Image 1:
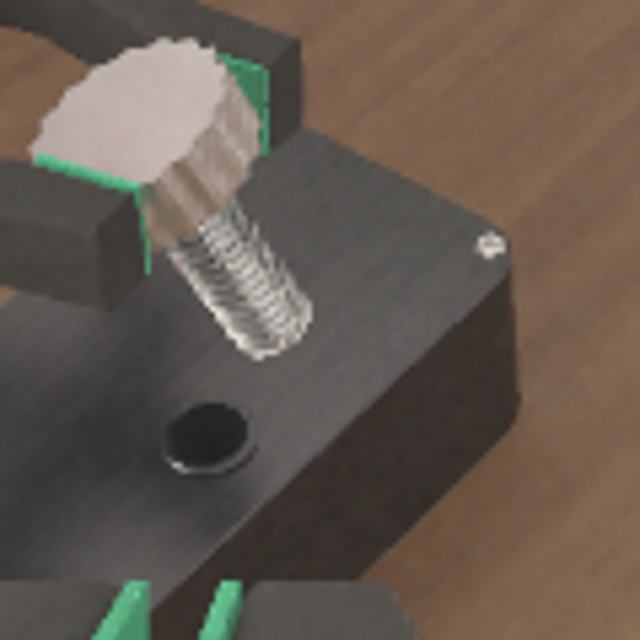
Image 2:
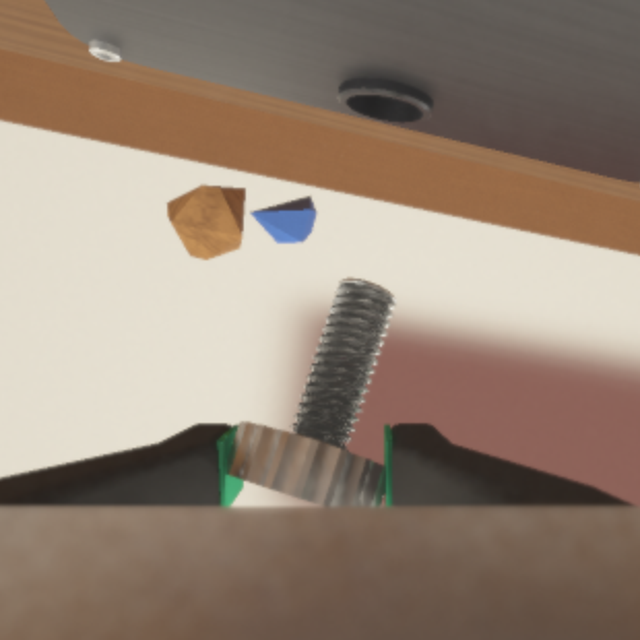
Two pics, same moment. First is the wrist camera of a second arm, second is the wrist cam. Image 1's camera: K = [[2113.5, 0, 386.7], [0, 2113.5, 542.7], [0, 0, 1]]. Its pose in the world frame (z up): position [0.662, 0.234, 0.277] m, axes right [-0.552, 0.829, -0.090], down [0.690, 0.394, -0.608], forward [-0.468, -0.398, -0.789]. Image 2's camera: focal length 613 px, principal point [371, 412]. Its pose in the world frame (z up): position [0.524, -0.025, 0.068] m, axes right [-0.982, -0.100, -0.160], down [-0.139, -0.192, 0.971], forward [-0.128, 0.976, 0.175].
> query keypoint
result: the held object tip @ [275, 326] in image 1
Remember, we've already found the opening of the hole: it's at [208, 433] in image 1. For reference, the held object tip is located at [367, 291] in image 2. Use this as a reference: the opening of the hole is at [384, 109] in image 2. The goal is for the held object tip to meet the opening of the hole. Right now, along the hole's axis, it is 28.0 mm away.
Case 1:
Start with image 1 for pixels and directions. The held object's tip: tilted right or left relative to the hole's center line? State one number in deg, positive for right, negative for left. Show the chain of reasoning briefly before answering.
Tip at [275, 326]
30 mm back along its center line: [167, 179]
If it were straight, that would be at [244, 164]
The difference has a component of 78.8 px left
At about 7.84 px/mm, that's 78.8 / 7.84 = 10.1 mm
Its tail end leans asin(10.1 / 30) = 20° that way, so its tip points right
Final answer: +20
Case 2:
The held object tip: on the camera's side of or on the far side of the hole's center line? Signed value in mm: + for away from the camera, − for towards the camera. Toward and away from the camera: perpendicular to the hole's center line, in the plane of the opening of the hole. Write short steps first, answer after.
Image 1: tip at [275, 326], hole at [208, 433]
Image 2: tip at [367, 291], hole at [384, 109]
Let g be the gap along the axis, d the offset away from image 1's camera, and s the offset to the right in image 1
s ≈ 12.8 mm
In image 1 it looks 12.2 mm out along the axis: 0.67 g + 0.75 d - 0.02 s = 12.2
In image 2 it looks 31.0 mm out along the axis: 0.96 g - 0.18 d + 0.21 s = 31.0
Solving: g = 27.9 mm, d = -8.3 mm
Final answer: -8.3
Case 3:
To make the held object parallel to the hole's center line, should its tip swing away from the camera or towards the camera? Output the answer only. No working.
away
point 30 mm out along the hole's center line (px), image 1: [174, 294]
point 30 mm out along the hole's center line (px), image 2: [354, 300]
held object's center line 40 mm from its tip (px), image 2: [301, 493]
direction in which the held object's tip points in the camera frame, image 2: [0.30, -0.94, 0.14]
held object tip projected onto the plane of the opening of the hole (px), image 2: [392, 136]
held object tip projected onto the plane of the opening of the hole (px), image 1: [300, 456]
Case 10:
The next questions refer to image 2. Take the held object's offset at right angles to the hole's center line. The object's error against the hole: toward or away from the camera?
Away
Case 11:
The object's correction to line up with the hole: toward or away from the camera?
Toward
